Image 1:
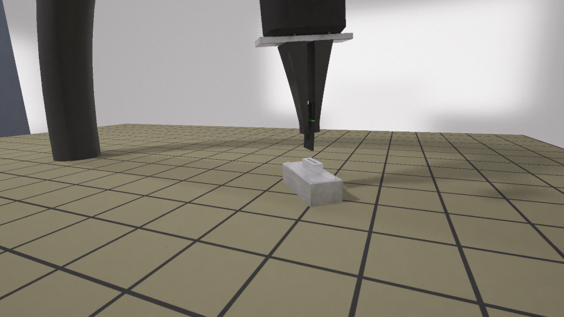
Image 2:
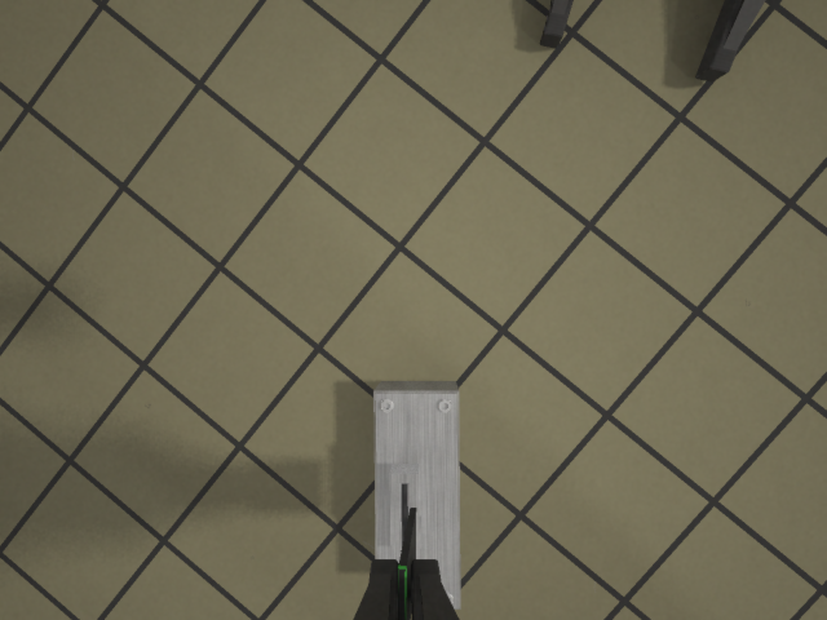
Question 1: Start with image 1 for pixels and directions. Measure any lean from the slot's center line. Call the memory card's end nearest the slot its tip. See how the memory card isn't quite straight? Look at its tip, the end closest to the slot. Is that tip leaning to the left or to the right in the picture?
Left
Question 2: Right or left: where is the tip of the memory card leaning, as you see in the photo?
left
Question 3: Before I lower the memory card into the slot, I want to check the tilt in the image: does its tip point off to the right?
No
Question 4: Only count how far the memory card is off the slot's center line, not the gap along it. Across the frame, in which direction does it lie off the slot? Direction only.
left
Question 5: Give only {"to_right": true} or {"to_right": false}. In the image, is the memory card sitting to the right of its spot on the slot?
{"to_right": false}
